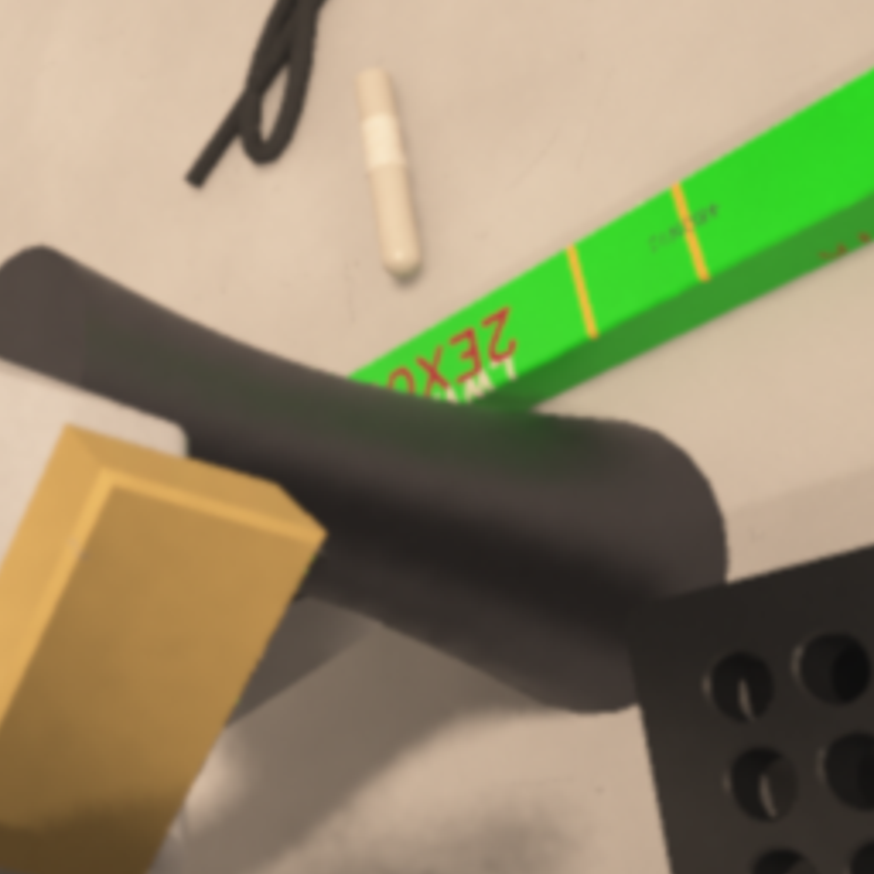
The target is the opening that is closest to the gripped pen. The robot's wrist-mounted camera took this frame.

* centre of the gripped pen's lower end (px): (326, 557)
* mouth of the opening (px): (738, 685)
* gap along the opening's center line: 73.4 mm
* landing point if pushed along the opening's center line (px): (764, 682)

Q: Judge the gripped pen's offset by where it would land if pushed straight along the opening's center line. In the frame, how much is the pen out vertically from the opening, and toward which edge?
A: 1.5 mm, toward the top edge

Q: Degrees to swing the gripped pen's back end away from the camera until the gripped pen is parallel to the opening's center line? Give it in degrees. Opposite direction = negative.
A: -0.9

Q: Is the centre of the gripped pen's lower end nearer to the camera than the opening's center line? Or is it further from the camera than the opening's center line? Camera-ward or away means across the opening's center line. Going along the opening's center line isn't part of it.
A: nearer

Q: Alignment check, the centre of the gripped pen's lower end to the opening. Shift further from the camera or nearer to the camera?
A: further
